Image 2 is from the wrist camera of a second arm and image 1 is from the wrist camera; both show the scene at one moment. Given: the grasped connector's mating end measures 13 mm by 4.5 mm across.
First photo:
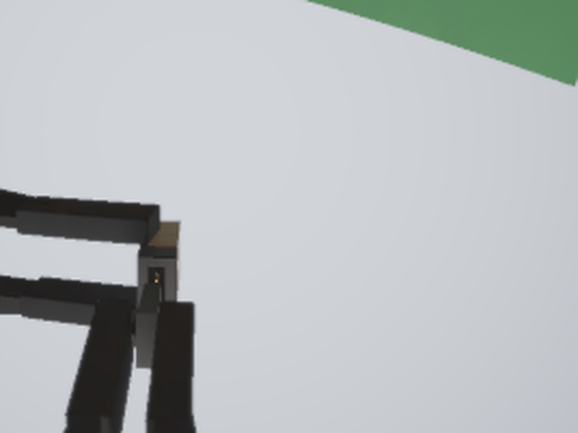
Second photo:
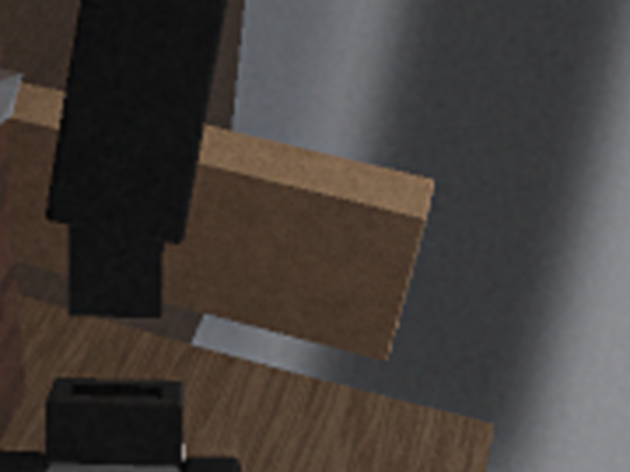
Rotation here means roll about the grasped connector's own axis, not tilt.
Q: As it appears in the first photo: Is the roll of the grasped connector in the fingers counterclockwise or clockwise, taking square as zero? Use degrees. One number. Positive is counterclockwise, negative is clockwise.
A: 0
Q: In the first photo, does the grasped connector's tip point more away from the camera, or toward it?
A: Away
